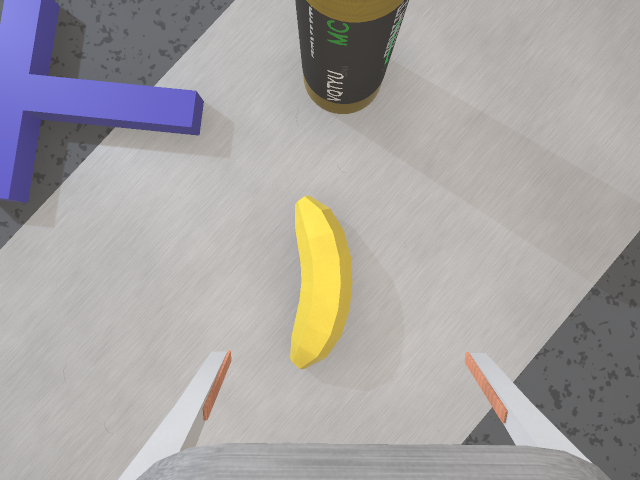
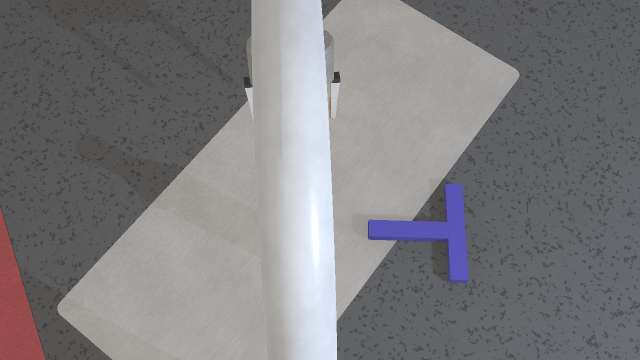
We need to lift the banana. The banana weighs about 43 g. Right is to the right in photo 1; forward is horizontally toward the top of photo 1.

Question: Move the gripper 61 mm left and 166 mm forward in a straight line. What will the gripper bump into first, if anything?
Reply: The bottle
